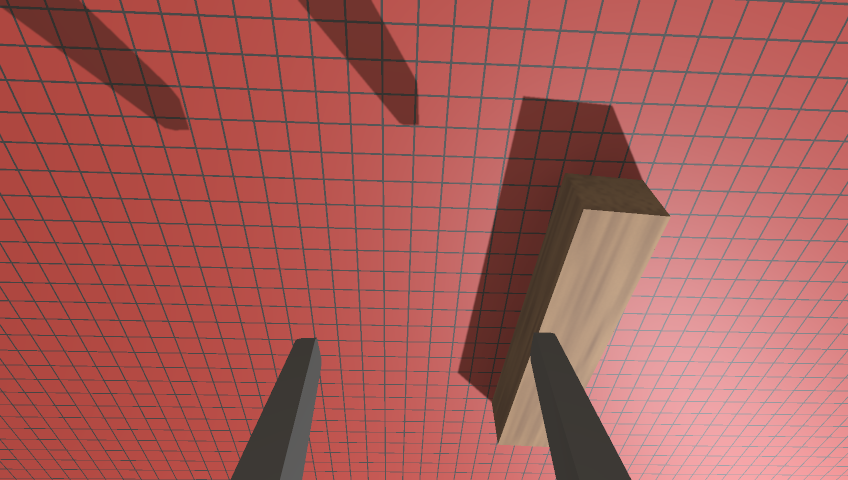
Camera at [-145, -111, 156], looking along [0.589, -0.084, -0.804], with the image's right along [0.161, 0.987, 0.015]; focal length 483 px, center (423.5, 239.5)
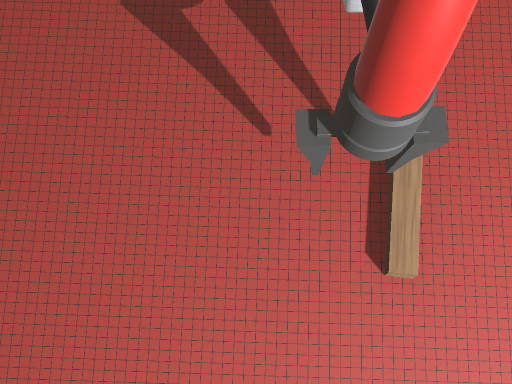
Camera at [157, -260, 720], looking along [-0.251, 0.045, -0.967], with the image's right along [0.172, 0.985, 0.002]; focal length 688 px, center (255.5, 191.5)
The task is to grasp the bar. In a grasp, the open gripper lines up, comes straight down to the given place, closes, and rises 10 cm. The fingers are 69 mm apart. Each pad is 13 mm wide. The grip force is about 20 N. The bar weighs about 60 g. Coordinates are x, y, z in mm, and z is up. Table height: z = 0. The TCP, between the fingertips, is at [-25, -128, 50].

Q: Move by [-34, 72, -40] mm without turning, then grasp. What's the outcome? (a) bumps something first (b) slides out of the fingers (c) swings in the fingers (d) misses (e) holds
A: d

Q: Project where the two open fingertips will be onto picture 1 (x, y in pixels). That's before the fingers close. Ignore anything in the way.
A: [515, 163] and [720, 158]

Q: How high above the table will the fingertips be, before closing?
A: 10 mm

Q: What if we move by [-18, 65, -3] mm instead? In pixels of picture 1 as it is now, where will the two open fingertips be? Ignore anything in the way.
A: [516, 275] and [750, 269]

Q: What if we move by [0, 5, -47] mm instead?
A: [350, 256] and [521, 252]

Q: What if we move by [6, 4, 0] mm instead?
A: [335, 359] and [543, 354]

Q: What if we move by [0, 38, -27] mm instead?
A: [433, 278] and [623, 273]

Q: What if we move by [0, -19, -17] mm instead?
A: [274, 317] and [467, 313]

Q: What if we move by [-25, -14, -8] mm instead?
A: [256, 281] and [479, 276]

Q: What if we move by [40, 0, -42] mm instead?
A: [360, 334] and [516, 330]
